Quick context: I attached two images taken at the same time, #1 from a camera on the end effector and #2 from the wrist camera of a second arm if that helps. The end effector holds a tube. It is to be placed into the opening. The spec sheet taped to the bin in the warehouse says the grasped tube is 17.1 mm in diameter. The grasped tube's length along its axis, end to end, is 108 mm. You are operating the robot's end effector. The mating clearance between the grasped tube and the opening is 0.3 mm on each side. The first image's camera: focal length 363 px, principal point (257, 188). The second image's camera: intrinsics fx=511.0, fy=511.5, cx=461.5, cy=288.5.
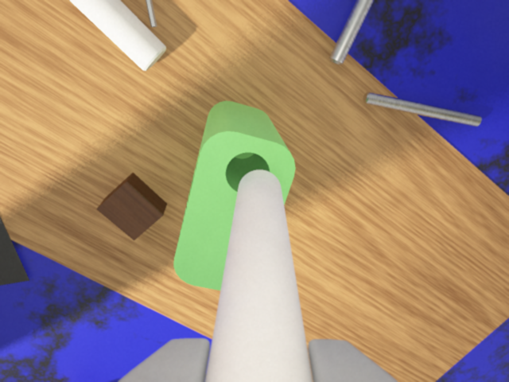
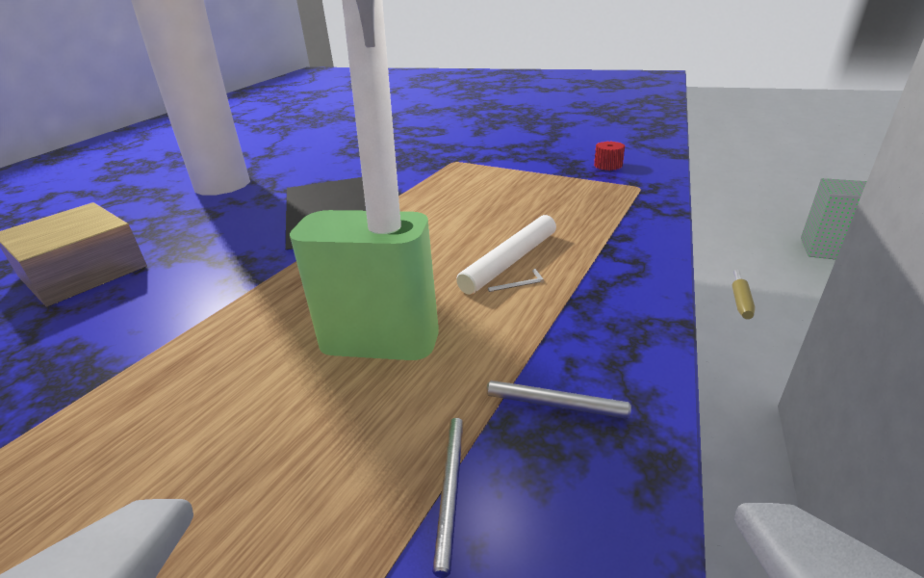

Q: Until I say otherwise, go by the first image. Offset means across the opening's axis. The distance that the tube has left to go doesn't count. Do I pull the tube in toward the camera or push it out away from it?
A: Pull it in toward the camera, 6.9 mm.
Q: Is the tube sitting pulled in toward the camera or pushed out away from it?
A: Pushed out away from the camera, 6.9 mm.
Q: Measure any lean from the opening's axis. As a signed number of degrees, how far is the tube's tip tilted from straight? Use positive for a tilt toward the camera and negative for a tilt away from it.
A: -3°
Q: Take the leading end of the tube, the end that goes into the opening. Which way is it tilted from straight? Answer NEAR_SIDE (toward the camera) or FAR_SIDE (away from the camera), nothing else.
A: FAR_SIDE
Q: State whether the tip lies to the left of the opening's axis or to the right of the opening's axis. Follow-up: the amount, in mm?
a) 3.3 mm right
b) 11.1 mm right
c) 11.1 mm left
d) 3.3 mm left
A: a
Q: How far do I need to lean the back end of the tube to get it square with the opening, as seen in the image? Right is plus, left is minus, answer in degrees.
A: 5°
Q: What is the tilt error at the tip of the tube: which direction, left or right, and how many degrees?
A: Right, 5°
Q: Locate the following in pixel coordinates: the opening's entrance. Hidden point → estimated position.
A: (247, 173)
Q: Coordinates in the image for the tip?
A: (259, 189)
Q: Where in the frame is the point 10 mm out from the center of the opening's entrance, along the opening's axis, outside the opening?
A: (249, 182)
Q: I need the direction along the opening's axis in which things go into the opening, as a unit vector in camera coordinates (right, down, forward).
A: [-0.09, -0.37, 0.92]
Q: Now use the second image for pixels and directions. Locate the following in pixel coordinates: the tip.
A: (384, 228)
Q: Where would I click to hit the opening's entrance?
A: (396, 227)
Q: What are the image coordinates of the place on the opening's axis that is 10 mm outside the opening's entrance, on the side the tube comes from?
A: (394, 209)
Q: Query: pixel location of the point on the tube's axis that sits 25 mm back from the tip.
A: (380, 181)
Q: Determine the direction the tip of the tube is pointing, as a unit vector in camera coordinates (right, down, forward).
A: [0.02, 0.89, 0.46]
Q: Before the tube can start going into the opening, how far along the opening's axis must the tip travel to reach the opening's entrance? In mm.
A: 1.9 mm
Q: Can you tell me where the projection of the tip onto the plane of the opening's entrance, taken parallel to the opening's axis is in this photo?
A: (385, 232)
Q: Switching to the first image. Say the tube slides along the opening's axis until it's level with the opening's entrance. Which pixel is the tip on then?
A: (259, 187)
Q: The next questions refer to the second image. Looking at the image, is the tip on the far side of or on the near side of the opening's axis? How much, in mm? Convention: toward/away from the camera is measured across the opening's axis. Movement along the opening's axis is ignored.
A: 4.3 mm to the near side
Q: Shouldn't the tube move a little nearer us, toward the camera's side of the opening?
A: No
